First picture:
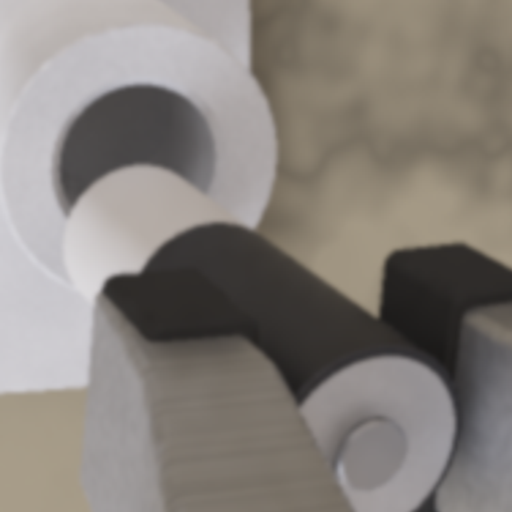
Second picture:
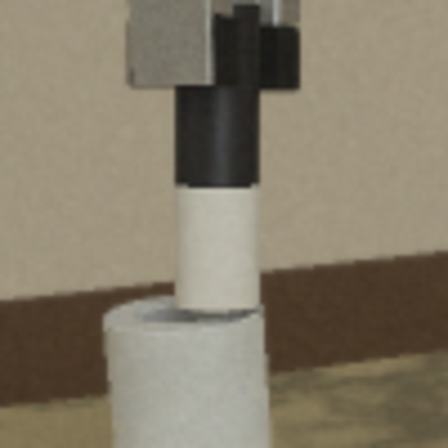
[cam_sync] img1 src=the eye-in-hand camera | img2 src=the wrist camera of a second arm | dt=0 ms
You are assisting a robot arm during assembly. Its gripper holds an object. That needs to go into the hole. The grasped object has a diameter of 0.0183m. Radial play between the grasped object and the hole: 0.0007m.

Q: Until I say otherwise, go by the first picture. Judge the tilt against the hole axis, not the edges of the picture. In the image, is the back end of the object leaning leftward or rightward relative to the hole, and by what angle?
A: Rightward, 8°
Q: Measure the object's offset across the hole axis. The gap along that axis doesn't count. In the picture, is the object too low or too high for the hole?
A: It's too low in the picture.
